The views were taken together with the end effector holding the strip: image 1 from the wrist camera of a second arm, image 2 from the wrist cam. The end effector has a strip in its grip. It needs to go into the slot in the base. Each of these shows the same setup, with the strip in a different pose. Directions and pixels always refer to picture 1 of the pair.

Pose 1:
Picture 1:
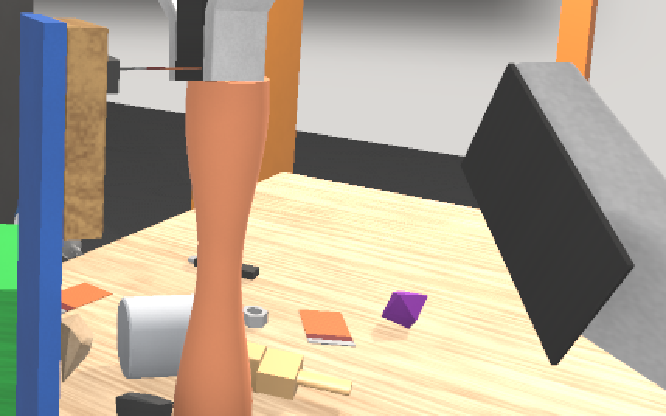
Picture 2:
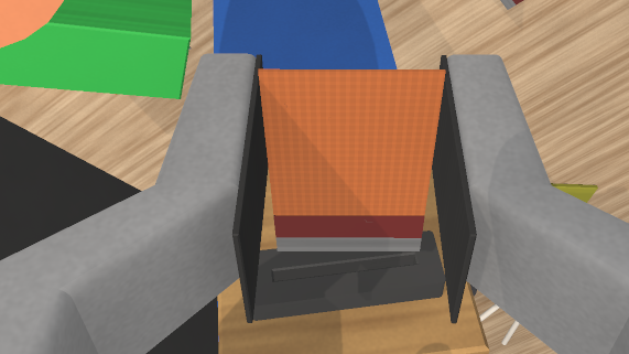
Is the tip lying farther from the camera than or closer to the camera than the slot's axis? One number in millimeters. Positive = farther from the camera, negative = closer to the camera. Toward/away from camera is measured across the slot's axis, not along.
0
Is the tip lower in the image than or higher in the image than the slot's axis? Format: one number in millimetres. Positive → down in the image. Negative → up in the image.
0
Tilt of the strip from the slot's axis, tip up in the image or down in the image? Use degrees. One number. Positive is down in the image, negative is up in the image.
0
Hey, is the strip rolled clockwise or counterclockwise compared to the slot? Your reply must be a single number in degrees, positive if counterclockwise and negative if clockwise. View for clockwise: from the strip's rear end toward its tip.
-8
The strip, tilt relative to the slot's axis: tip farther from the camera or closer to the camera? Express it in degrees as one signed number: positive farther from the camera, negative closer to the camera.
0
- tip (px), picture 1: (124, 68)
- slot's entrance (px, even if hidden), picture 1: (105, 69)

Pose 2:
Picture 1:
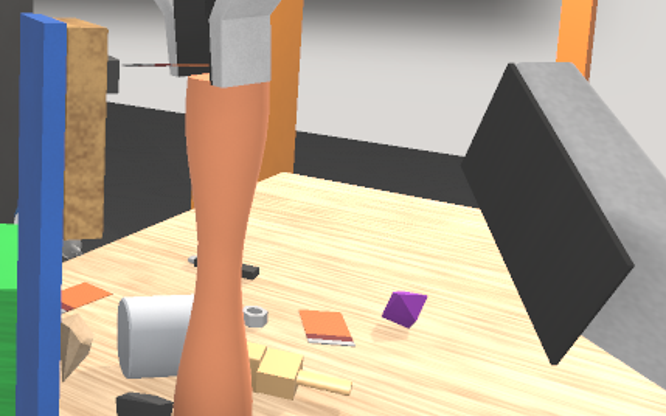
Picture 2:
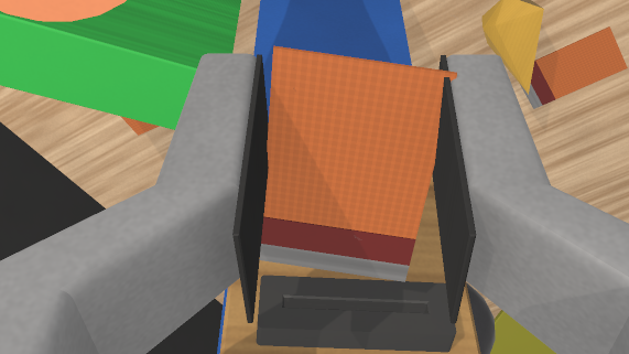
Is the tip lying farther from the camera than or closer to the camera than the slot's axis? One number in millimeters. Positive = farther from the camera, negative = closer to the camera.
+5
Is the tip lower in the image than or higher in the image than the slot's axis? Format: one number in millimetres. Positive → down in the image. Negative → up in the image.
-2
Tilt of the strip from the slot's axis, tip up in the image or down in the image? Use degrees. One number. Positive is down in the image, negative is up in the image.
-1
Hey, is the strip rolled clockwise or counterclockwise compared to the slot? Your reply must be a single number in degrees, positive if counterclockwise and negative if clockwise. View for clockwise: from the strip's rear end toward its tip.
-7
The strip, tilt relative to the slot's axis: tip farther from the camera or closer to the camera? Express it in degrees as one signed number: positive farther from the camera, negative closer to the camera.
0
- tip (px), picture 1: (131, 65)
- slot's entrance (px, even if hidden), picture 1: (105, 69)
